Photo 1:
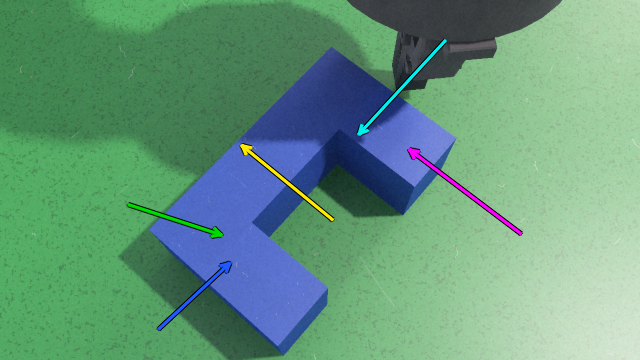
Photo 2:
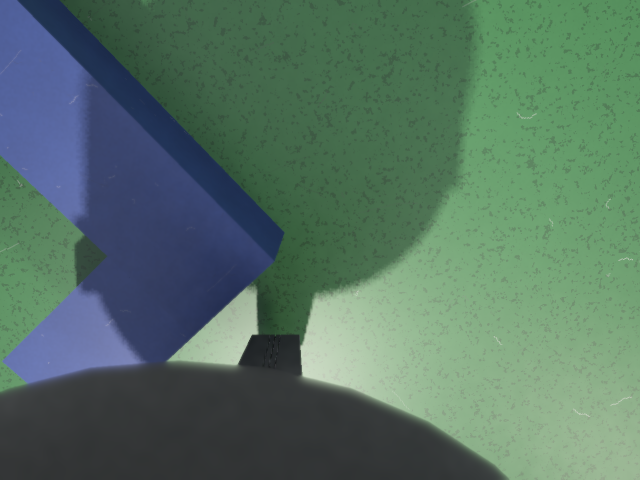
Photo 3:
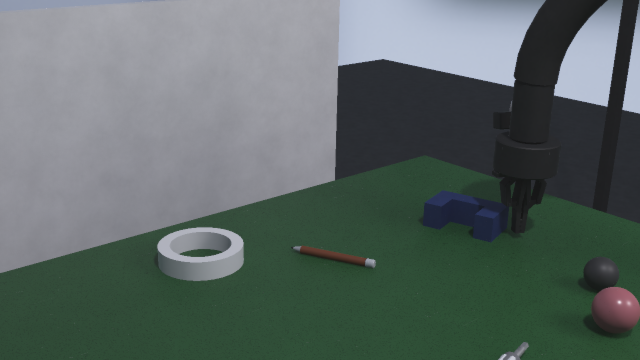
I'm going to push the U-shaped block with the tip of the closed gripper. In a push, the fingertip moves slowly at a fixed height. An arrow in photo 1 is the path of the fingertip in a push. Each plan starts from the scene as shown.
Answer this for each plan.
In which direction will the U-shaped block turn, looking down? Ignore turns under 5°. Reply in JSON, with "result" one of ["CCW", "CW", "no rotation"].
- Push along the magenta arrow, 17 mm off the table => {"result": "CCW"}
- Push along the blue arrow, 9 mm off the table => {"result": "no rotation"}
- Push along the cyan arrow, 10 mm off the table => {"result": "no rotation"}
